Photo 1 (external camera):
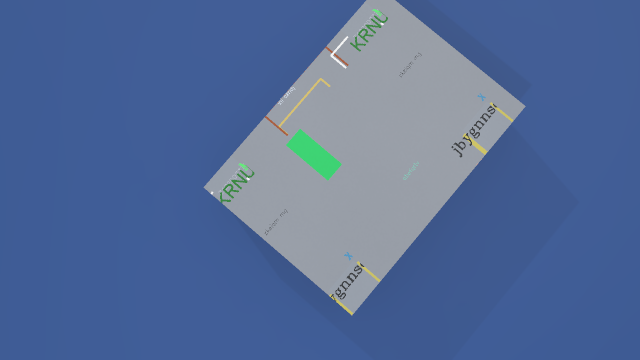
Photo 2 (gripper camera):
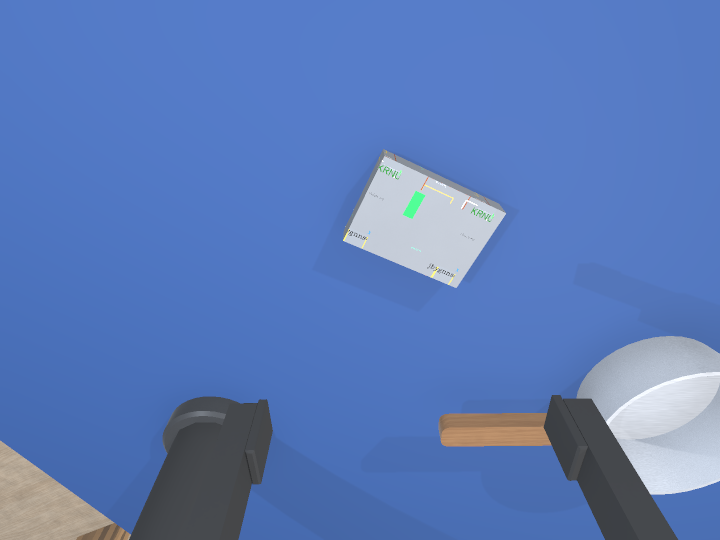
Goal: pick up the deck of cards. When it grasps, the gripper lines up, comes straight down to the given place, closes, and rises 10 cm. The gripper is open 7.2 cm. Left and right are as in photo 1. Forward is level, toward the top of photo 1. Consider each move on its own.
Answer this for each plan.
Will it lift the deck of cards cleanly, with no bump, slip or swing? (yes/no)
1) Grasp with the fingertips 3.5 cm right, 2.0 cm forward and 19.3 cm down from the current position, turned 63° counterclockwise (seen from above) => yes
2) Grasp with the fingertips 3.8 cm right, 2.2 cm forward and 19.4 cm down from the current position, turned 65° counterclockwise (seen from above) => yes
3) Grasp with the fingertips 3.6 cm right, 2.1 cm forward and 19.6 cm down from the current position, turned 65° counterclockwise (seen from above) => yes
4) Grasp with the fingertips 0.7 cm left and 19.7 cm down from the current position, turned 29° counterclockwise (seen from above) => no
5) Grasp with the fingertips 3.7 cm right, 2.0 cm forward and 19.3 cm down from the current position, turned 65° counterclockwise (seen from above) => yes
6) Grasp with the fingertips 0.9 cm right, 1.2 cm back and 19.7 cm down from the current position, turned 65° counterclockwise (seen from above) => yes
